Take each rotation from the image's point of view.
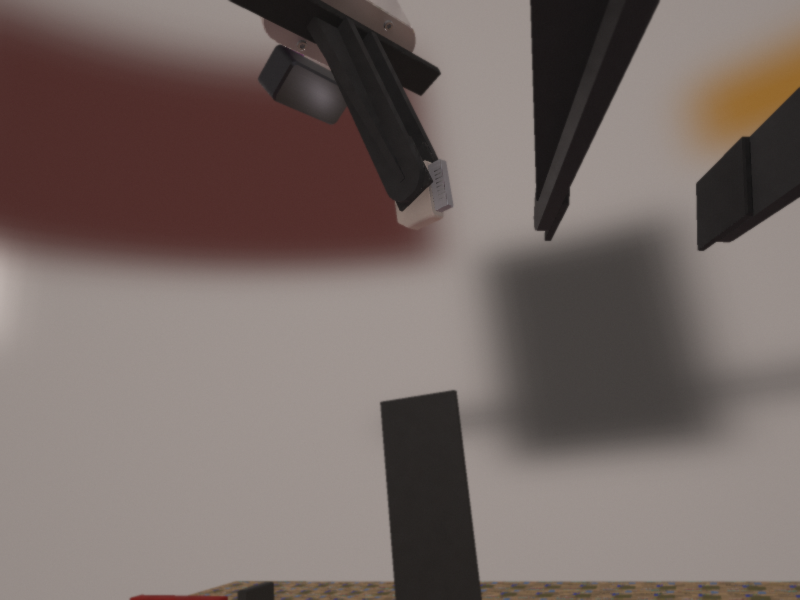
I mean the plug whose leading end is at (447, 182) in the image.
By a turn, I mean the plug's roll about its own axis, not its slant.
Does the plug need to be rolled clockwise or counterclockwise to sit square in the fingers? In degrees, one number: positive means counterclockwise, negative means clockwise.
0
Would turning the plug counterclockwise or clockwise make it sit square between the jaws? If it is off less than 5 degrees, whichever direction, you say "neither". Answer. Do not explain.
neither
